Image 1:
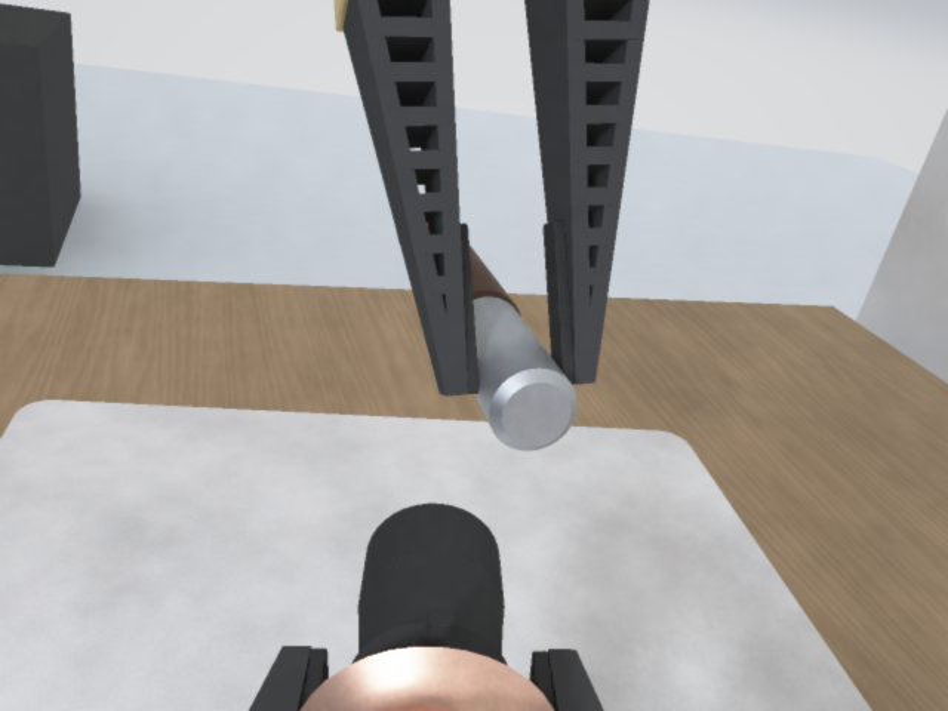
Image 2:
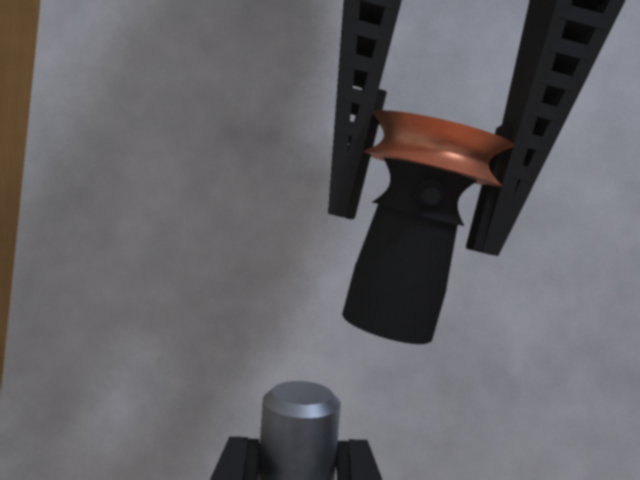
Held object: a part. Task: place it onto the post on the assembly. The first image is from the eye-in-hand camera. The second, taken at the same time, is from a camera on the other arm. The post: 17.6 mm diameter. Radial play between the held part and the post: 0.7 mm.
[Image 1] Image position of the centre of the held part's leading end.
(432, 559)

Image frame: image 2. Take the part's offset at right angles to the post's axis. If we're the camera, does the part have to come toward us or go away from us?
toward us

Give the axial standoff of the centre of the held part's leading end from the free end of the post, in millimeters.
10 mm

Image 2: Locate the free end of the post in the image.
(302, 392)

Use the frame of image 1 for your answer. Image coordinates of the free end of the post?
(536, 415)

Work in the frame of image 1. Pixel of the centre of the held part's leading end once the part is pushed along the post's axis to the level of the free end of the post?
(424, 527)

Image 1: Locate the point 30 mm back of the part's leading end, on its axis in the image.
(429, 683)

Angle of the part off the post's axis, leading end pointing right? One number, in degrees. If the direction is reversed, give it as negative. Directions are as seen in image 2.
-10

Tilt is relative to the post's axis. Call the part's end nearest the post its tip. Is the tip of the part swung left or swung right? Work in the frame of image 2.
It's swung left.

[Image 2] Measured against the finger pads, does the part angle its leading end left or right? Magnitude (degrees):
0°

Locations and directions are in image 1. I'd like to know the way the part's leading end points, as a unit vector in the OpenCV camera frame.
[-0.03, -0.38, 0.92]

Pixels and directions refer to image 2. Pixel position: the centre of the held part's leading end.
(386, 326)

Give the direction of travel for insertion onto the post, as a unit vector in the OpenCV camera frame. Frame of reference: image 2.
[-0.07, 0.99, 0.11]

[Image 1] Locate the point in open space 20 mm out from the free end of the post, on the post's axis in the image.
(569, 469)

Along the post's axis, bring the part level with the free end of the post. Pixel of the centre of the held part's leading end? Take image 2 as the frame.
(383, 364)

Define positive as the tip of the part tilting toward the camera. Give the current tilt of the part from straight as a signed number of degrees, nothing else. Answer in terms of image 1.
-4

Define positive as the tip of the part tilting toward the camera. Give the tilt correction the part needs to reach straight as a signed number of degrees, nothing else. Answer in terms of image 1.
4

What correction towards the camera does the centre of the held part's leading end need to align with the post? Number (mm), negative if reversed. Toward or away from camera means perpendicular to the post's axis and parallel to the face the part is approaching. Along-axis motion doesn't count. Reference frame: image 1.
+14

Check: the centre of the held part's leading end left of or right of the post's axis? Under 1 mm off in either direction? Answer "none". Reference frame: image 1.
left
